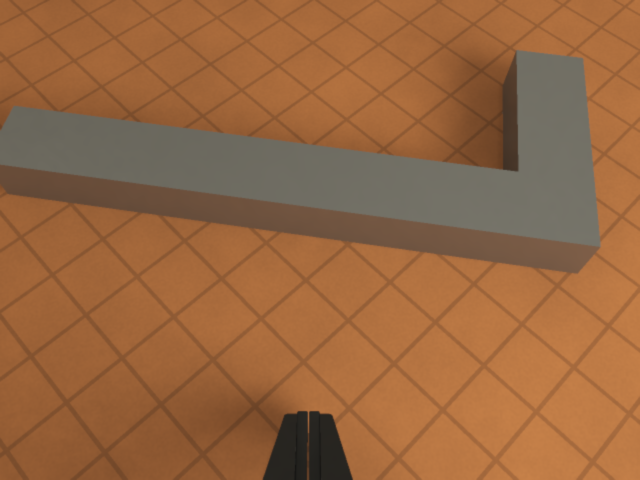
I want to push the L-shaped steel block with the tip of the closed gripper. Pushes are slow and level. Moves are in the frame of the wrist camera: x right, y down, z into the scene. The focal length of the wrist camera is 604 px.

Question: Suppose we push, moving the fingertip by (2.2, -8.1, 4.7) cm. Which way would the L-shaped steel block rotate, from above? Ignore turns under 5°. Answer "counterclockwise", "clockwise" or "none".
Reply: counterclockwise

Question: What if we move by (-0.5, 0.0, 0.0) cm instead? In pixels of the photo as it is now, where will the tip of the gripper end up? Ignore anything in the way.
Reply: (286, 427)

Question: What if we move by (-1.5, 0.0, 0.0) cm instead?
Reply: (240, 427)
